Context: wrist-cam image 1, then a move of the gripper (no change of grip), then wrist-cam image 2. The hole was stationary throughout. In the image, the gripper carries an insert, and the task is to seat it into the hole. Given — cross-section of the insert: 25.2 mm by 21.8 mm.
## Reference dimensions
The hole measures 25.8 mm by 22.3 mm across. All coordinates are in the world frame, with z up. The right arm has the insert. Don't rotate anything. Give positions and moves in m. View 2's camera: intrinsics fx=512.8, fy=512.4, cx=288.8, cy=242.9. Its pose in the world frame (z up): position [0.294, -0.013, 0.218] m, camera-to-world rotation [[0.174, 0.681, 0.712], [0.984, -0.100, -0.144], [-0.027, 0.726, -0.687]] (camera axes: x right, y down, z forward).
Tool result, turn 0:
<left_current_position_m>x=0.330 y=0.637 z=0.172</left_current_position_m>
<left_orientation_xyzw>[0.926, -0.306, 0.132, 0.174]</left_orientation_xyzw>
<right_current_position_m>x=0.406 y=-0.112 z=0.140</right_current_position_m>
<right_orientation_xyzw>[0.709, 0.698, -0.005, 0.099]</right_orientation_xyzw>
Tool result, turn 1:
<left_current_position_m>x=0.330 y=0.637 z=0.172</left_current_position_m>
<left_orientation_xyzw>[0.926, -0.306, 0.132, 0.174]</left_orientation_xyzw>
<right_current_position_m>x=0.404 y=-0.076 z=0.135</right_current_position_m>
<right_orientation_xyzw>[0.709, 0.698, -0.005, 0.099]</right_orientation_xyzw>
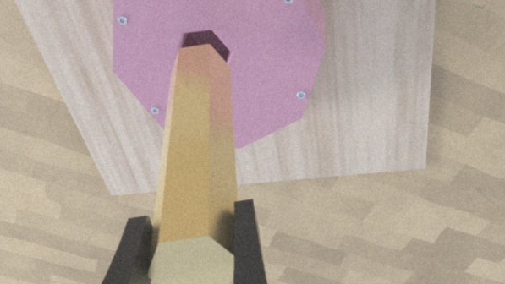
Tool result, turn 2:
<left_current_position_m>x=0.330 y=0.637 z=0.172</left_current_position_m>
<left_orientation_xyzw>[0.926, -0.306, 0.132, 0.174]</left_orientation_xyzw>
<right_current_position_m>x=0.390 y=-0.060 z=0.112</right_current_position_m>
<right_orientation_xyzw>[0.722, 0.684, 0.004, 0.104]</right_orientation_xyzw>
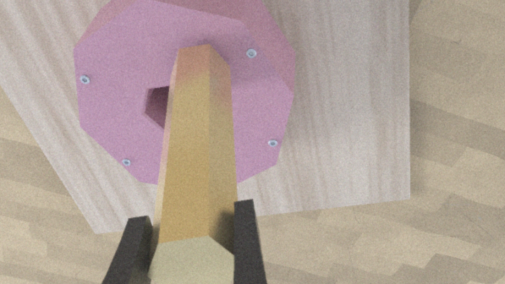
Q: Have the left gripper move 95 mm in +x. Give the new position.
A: x=0.425 y=0.637 z=0.172

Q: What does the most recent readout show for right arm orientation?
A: [0.722, 0.684, 0.004, 0.104]
